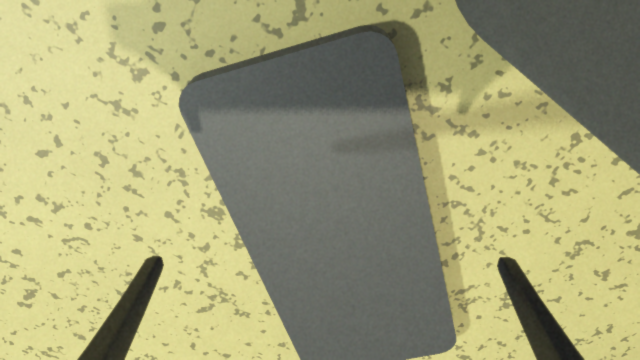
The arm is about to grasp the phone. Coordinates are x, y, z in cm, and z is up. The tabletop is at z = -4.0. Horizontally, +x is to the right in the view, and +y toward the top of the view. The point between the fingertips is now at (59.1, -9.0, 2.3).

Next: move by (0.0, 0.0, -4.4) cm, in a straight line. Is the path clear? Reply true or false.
true

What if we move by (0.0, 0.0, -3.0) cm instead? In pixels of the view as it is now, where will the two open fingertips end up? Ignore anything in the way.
(192, 198) and (467, 198)

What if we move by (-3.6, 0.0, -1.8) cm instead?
(60, 219) and (354, 219)

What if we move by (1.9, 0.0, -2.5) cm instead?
(248, 208) and (533, 208)
